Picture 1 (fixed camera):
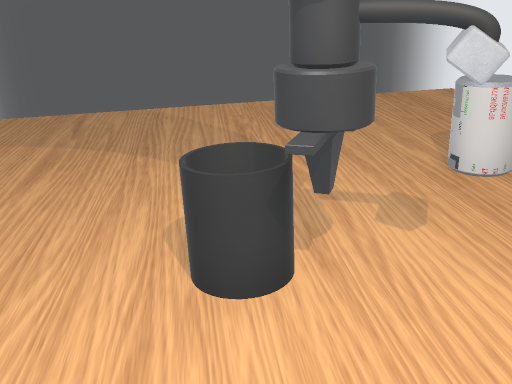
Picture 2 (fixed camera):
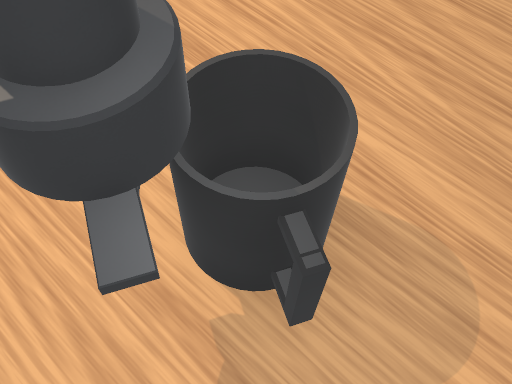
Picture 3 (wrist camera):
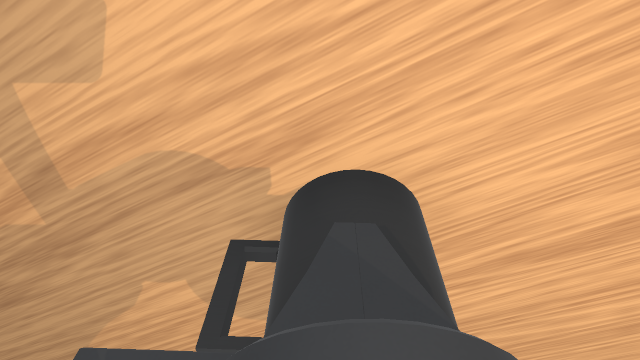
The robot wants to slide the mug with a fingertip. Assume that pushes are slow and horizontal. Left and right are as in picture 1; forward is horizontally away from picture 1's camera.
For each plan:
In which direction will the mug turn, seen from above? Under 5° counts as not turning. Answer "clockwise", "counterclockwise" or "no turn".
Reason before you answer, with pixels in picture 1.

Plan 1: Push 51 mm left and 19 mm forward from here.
Center of mass: (242, 221)
Path: (323, 191) to (254, 185)
Looking along the push, its line passes 1 mm right of the center of mass.
That leaves almost no lever to turn it.
Answer: no turn
